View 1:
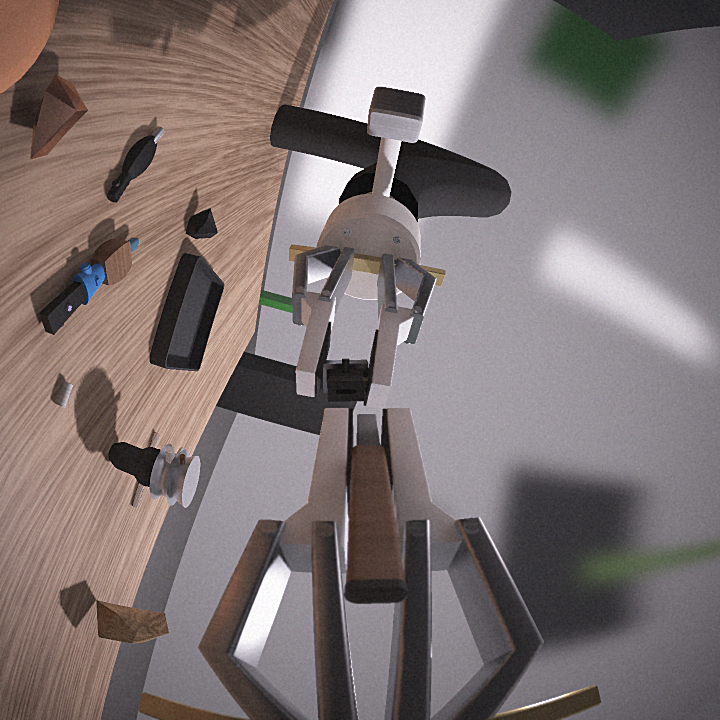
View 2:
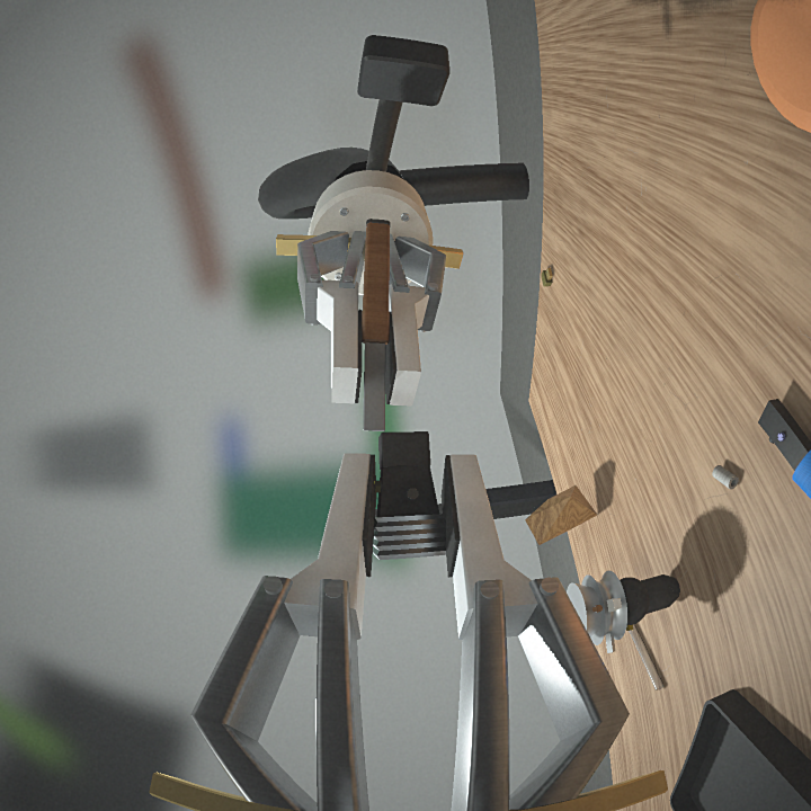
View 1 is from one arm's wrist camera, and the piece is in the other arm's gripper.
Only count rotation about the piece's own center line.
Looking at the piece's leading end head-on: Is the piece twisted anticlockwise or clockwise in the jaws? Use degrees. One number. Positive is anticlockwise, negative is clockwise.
9.7
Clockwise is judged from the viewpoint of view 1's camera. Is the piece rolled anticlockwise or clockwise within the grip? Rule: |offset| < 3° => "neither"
Anticlockwise
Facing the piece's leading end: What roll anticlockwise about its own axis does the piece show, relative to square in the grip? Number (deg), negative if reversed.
9.7
